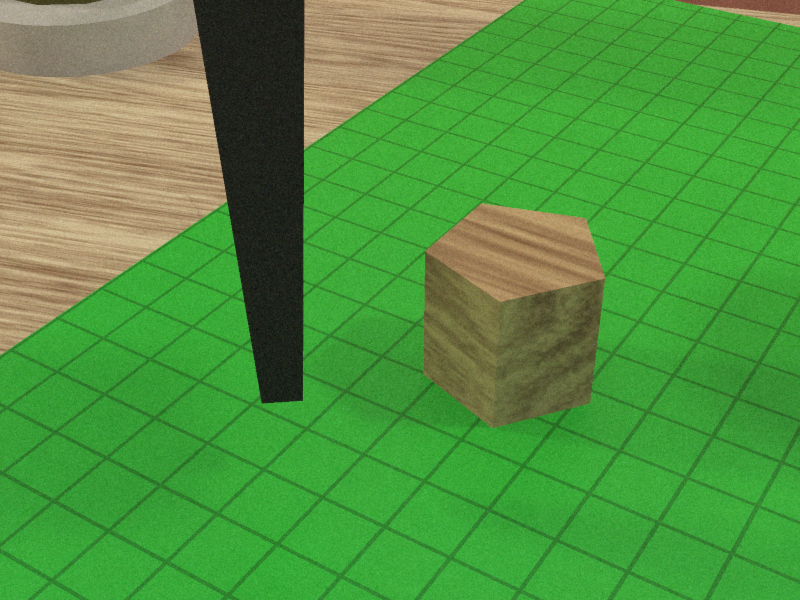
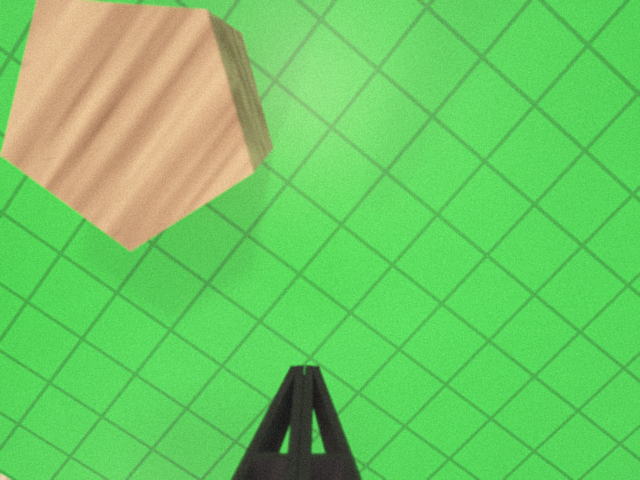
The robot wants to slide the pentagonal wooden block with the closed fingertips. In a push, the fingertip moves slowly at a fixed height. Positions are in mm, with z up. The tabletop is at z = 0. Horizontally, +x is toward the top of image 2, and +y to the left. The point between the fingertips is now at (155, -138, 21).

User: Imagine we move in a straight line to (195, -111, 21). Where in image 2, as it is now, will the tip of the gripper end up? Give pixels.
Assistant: (162, 193)

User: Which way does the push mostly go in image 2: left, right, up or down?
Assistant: up

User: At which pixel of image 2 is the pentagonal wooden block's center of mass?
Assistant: (159, 116)

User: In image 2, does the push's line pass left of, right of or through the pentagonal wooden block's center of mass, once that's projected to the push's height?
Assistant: Left of it

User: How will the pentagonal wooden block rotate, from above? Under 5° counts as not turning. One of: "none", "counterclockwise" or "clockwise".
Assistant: clockwise
